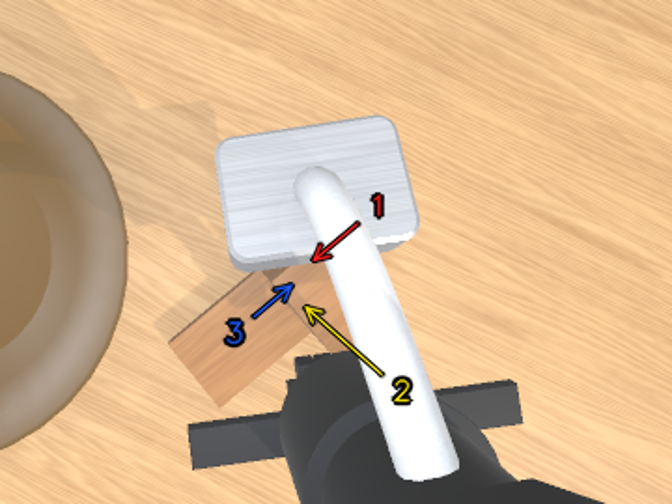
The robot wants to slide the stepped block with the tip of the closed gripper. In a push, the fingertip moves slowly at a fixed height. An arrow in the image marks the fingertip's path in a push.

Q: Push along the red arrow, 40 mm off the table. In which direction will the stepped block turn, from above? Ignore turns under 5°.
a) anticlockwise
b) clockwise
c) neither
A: a
